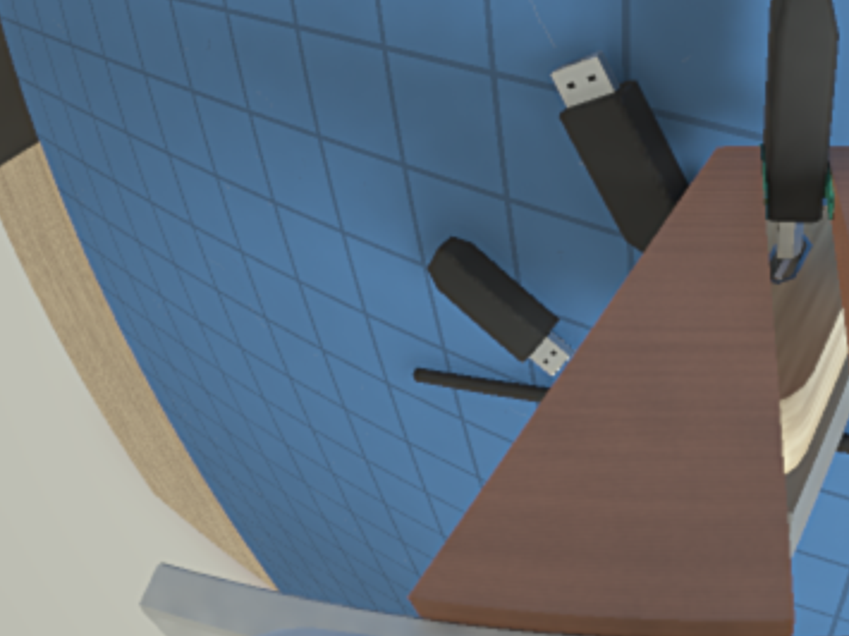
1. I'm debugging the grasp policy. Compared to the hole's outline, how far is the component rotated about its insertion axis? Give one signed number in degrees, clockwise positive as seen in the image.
-22°

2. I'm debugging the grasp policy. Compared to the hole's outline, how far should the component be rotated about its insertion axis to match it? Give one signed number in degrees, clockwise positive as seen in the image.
22°

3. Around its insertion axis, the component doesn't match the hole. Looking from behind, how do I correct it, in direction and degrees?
Clockwise by 22°

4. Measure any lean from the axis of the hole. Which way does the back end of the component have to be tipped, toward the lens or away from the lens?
Toward the lens
